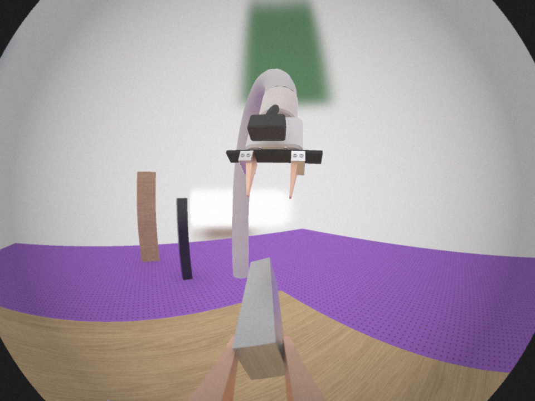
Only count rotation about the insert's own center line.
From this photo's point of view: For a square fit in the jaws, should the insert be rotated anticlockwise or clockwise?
Clockwise
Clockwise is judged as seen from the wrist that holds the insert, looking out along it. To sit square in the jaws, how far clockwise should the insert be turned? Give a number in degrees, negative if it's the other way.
15
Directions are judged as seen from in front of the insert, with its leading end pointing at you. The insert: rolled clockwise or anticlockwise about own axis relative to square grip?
Clockwise
